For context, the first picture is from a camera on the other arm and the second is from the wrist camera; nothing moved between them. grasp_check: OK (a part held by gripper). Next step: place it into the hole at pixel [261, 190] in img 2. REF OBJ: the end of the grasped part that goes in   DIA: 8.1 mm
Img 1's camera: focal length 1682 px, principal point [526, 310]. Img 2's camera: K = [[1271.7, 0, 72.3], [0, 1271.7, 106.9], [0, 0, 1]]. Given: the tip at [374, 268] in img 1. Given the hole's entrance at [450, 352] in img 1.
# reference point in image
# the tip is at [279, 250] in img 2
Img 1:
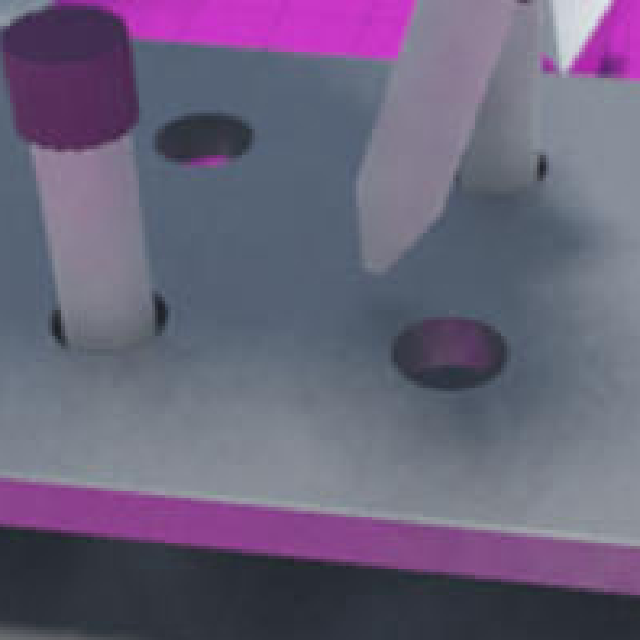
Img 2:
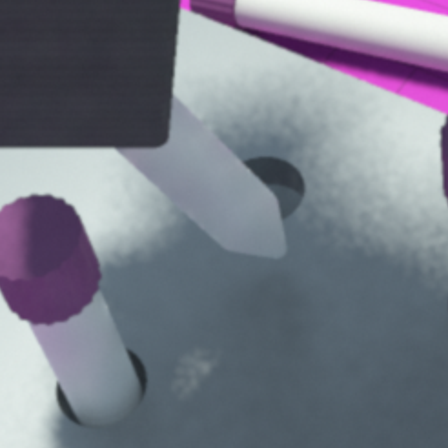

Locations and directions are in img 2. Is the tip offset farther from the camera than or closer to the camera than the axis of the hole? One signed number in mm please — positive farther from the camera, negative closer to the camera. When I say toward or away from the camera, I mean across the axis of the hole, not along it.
-11

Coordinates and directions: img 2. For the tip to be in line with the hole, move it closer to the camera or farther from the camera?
Farther

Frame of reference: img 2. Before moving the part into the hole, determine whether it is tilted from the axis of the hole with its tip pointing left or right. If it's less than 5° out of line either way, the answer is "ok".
Right

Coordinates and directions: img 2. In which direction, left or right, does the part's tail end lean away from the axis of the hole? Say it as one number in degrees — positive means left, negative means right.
+22
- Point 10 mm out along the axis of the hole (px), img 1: [449, 261]
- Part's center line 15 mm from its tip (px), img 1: [424, 122]
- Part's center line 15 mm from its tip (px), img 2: [209, 184]
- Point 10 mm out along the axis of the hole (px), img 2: [249, 138]
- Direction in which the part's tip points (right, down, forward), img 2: [0.59, 0.54, 0.60]
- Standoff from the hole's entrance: 3 mm
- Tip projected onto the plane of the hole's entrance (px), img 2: [282, 264]
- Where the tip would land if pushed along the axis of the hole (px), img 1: [375, 293]
